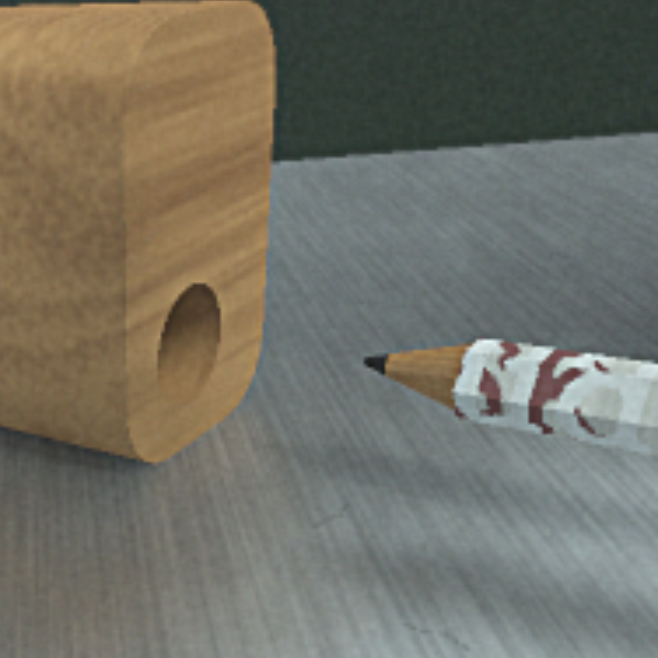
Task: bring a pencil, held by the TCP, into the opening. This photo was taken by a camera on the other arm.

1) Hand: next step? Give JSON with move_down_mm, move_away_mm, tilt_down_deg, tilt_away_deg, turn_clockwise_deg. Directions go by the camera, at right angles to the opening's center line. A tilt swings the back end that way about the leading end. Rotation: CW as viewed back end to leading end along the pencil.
{"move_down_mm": 1.6, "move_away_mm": -0.7, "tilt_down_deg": 0, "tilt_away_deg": 0, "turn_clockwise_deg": 0}

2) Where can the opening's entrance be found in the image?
(190, 346)

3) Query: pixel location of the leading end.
(365, 361)

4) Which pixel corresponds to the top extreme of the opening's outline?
(203, 283)

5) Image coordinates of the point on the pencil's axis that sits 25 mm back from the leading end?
(620, 403)

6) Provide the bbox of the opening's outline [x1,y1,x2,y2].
[157, 283, 220, 407]

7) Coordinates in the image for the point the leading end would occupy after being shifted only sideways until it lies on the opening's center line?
(359, 375)

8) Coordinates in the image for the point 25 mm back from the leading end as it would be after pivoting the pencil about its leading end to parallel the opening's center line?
(620, 403)

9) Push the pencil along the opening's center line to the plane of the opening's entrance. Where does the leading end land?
(195, 333)
